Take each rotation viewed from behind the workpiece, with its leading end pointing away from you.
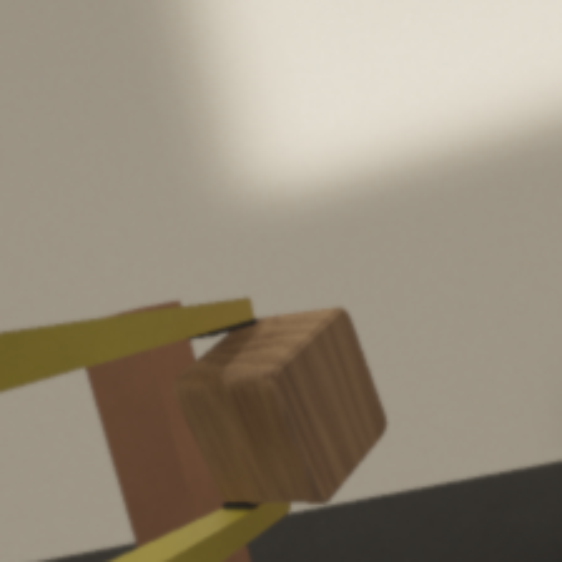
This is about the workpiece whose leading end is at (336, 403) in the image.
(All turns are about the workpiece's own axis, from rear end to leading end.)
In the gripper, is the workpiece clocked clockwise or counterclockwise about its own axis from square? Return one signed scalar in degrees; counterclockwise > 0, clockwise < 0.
-17.0
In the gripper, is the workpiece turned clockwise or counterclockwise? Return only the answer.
clockwise
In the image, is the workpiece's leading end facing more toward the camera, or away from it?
toward
